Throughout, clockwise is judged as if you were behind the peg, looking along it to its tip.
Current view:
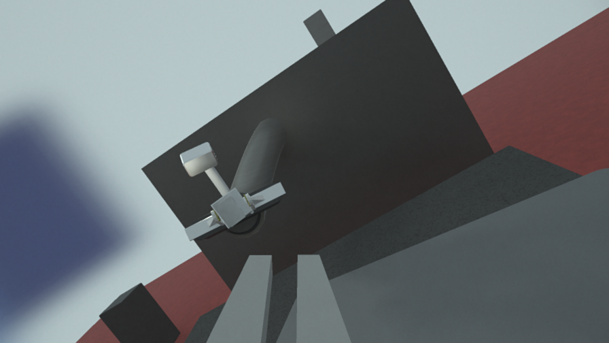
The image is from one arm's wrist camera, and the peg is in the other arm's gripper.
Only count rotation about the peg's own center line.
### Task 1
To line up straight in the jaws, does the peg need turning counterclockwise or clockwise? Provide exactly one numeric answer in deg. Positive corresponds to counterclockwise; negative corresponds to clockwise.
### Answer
11
